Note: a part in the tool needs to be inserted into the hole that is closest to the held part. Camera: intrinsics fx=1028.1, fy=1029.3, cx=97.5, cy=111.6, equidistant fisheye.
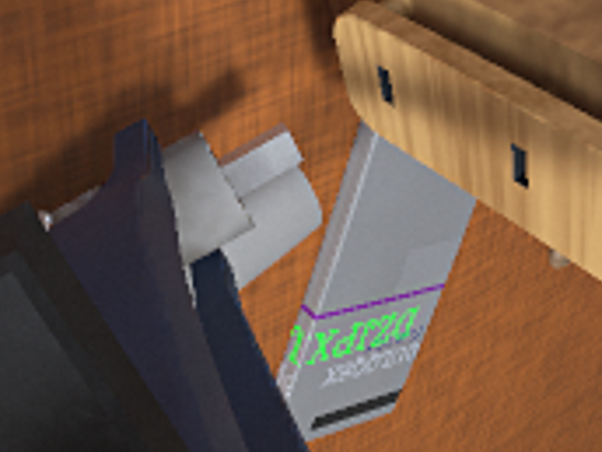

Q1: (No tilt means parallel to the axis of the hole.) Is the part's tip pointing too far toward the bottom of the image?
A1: Yes
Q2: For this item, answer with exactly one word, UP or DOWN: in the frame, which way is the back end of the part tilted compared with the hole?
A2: UP
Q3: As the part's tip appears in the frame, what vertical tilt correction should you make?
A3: Tip tilted up
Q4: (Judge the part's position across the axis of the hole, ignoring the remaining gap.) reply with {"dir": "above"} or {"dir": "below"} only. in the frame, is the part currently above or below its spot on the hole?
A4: {"dir": "above"}
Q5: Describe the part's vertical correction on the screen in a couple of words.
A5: Move it down
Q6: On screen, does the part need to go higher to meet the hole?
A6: No
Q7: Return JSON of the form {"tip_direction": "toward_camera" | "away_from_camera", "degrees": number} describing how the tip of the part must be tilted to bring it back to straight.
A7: {"tip_direction": "away_from_camera", "degrees": 18.3}
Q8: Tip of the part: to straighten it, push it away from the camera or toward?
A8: Away
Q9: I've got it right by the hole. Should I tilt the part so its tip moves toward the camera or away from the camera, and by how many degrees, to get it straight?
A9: Tip away from the camera, 18.3°
